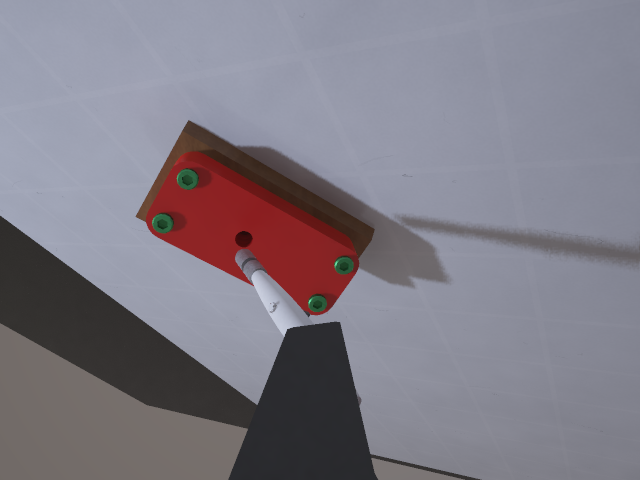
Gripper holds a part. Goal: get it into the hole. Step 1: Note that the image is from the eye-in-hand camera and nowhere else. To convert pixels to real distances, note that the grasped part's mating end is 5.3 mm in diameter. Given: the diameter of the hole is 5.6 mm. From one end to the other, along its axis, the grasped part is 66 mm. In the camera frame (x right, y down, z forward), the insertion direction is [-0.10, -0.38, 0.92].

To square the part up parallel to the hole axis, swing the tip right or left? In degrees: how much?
21° right
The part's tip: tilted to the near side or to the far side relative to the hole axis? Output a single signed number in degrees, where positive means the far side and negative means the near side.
-1
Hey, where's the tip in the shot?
(242, 255)
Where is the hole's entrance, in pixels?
(243, 239)
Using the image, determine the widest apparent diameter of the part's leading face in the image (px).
14
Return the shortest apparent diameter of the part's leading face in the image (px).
11
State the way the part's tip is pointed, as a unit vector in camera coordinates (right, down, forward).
[-0.44, -0.41, 0.80]
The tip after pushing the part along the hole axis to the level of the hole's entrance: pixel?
(243, 239)
